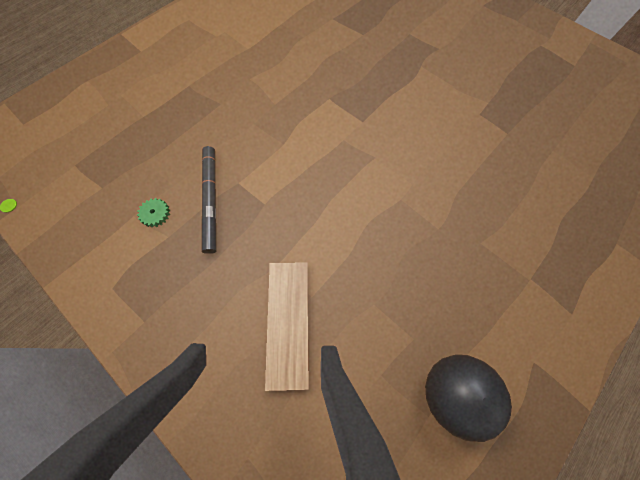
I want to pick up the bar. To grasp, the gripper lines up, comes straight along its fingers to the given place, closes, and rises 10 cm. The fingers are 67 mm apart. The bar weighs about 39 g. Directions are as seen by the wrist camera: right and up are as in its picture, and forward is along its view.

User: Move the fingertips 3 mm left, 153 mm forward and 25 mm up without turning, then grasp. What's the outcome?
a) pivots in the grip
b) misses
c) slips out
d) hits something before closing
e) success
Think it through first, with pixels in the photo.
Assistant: Open fingertips: (257, 278) and (318, 280)
Their height above the table: 9 mm
Way in: clear.
The fingers overlap it by 8 mm from their tips.
Width at the pads: 41 mm
Once gripped, the pads press on it head-on.
Weight: about 39 g
Center of mass: (288, 322)
The pads can hold that.
Answer: e

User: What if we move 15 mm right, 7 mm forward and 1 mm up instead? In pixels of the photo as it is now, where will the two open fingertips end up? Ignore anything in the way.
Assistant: (235, 349) and (346, 351)

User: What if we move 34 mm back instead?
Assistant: (178, 383) and (321, 386)

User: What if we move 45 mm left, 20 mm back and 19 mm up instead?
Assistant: (103, 333) and (233, 336)

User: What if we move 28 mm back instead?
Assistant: (184, 377) and (320, 379)

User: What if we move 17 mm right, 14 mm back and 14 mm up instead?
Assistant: (226, 340) and (351, 342)

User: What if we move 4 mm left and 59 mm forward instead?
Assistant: (229, 326) and (315, 327)

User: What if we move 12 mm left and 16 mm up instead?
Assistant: (184, 327) and (299, 329)
